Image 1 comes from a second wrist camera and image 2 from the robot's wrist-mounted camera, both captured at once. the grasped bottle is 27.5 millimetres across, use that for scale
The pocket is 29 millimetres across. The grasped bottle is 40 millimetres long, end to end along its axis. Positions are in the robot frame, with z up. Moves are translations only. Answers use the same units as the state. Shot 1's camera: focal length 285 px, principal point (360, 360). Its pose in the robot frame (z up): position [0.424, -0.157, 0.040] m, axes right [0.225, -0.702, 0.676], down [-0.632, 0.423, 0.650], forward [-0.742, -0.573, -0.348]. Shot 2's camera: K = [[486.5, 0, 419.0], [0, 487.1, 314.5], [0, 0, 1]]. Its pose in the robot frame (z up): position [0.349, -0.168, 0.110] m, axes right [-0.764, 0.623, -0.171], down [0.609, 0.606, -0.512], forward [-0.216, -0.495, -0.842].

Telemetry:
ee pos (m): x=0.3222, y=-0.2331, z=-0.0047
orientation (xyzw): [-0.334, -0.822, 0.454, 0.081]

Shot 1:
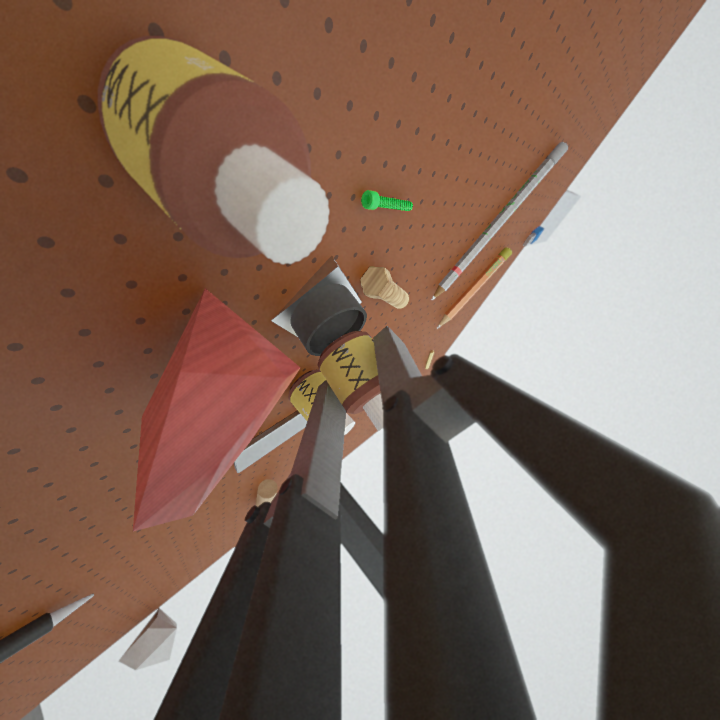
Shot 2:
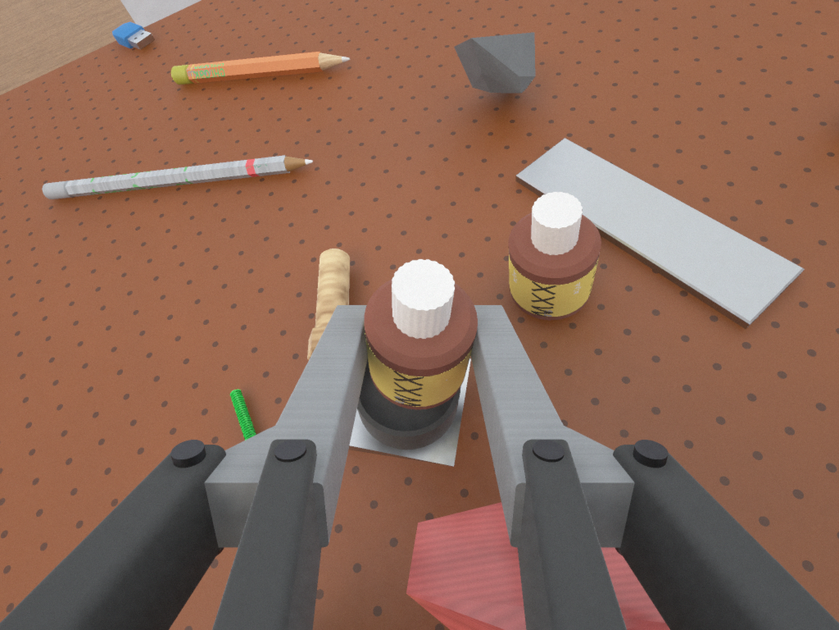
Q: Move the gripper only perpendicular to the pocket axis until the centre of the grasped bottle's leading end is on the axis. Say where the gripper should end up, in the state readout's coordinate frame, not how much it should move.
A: x=0.3264, y=-0.2332, z=-0.0042

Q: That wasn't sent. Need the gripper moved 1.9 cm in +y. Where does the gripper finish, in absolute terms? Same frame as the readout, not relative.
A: x=0.3222, y=-0.2141, z=-0.0047

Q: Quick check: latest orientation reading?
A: [-0.334, -0.822, 0.454, 0.081]
